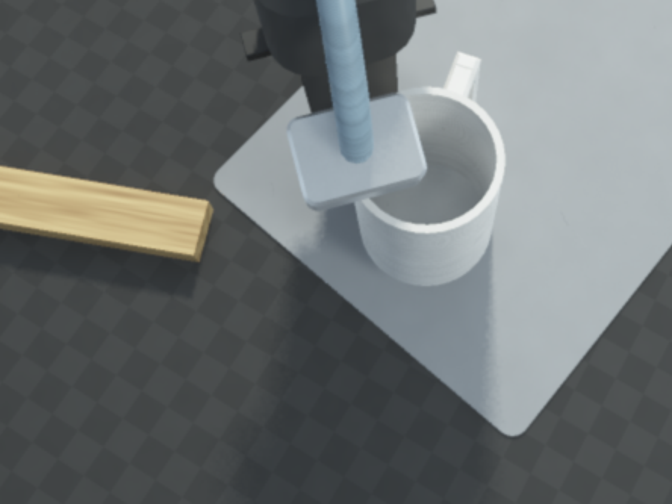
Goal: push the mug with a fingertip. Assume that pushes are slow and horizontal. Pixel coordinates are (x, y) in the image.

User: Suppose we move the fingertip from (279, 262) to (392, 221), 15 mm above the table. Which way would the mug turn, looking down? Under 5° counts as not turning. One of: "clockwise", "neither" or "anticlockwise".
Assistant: neither
